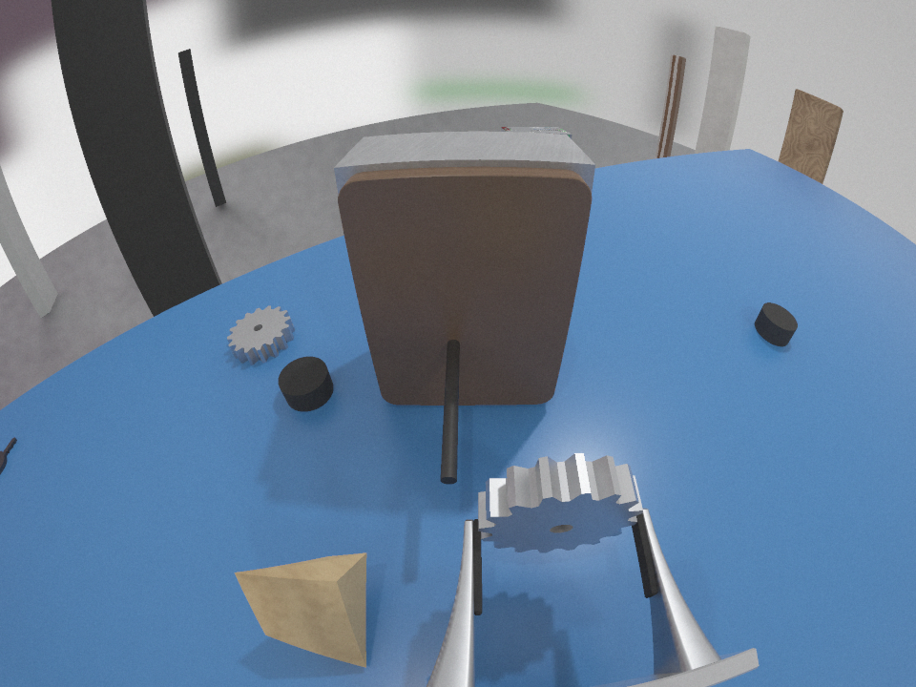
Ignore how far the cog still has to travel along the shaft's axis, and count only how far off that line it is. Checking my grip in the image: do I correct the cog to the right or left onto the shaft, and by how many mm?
Left, 32.8 mm

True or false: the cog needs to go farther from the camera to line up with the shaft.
True
